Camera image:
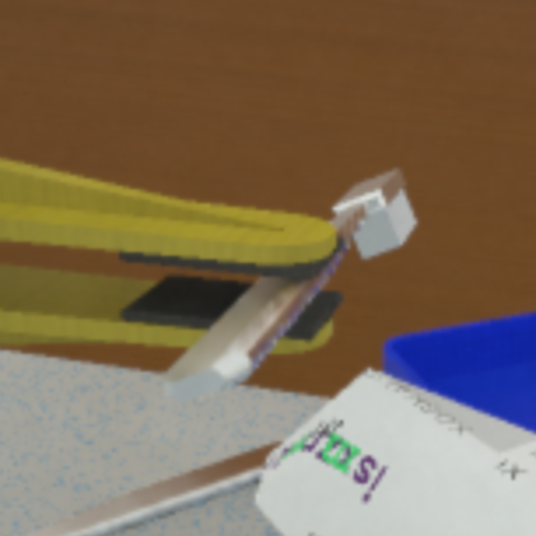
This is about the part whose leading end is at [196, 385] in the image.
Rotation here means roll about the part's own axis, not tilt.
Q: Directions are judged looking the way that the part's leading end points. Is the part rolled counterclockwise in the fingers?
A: No

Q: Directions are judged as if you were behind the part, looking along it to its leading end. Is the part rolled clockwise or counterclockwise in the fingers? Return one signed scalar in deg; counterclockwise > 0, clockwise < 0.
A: -26

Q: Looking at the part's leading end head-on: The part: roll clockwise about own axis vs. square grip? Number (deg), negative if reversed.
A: -26

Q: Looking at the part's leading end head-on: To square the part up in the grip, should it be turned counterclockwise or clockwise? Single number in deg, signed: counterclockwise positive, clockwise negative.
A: -26
